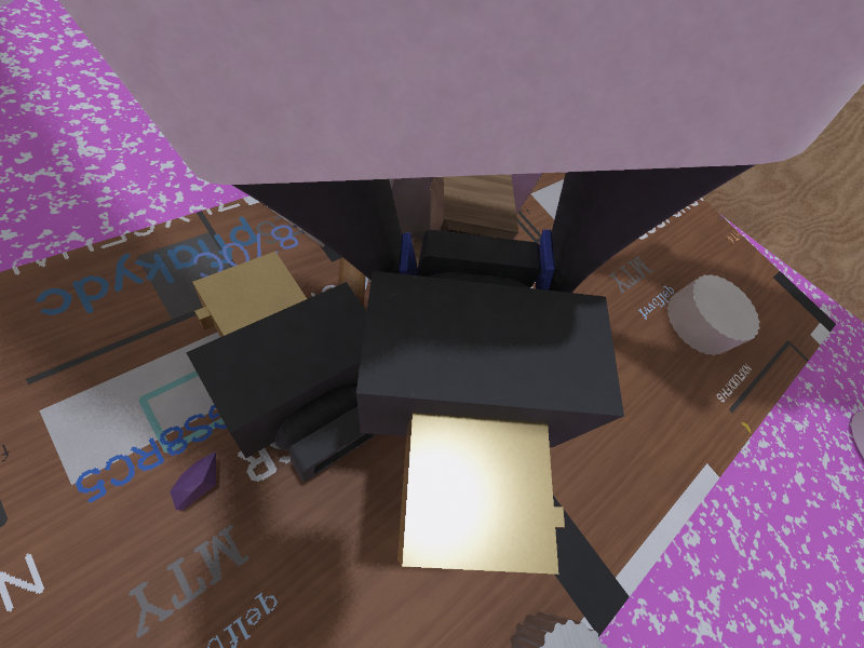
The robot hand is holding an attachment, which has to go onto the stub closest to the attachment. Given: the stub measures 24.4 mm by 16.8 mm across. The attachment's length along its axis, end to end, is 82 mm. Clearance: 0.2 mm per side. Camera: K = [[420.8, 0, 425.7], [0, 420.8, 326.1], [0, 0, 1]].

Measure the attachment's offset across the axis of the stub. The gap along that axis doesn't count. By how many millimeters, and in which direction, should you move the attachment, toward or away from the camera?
3.7 mm away from the camera
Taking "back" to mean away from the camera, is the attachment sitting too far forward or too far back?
too far forward
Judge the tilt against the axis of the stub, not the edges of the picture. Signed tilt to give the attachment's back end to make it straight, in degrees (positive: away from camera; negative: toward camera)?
-2°
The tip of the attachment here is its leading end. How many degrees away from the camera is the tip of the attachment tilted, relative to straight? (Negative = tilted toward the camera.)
-2°
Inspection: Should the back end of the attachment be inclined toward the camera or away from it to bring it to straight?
The back end should be inclined 2° toward the camera.
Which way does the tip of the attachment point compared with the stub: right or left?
Right
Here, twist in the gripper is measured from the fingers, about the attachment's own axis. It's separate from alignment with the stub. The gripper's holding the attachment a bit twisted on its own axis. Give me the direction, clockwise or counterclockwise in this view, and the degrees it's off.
Clockwise, 13°
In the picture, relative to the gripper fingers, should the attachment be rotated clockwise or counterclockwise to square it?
It should be rotated counterclockwise.
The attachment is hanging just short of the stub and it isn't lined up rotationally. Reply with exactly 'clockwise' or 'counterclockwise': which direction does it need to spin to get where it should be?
clockwise
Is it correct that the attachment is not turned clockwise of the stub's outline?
Yes
